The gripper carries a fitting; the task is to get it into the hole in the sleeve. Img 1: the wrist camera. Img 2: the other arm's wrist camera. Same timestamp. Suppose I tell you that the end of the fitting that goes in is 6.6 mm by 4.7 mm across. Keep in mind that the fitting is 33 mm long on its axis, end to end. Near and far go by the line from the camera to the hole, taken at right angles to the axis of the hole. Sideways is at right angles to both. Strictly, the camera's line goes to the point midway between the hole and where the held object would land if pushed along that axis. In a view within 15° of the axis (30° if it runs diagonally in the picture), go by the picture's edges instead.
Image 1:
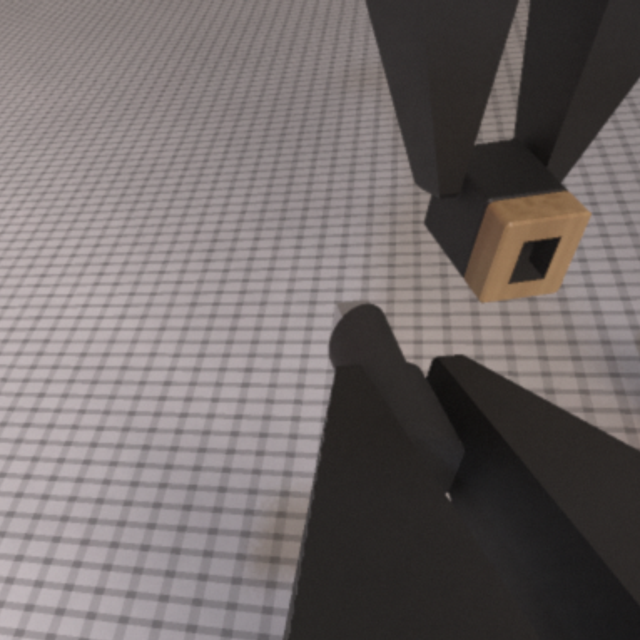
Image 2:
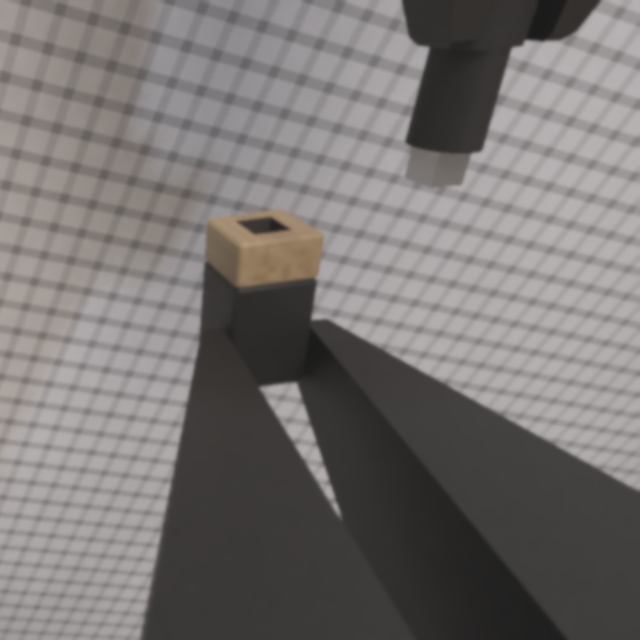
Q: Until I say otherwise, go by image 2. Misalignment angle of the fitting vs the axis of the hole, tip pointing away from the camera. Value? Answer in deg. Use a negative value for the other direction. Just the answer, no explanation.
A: -1.5
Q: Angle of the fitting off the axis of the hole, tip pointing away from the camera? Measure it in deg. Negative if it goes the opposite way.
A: -1.5
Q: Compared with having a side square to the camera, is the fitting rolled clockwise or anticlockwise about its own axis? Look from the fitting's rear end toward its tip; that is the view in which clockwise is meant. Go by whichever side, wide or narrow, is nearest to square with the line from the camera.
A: anticlockwise
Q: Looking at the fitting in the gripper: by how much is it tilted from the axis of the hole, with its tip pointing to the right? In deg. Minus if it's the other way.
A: -2.7
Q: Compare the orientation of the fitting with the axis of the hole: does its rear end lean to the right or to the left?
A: right
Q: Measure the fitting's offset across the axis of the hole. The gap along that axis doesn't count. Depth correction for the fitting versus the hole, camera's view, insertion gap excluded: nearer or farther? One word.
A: nearer
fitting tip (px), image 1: (347, 318)
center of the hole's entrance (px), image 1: (534, 260)
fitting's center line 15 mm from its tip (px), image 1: (376, 382)
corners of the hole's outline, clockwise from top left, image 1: (523, 241), (562, 236), (544, 279), (507, 284)
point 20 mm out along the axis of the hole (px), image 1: (604, 344)
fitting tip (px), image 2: (432, 181)
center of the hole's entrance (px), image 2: (262, 225)
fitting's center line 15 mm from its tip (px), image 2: (462, 71)
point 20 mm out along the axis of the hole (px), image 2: (278, 76)
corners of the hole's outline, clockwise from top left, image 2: (234, 221), (270, 216), (292, 230), (254, 235)
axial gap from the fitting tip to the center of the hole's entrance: 1.7 mm
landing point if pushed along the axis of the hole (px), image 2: (429, 193)
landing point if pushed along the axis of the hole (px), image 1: (344, 311)
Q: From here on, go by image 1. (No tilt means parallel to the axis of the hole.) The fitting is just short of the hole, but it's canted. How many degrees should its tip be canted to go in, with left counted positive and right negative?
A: +2.5°
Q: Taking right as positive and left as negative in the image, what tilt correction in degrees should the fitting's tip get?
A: -2.5°
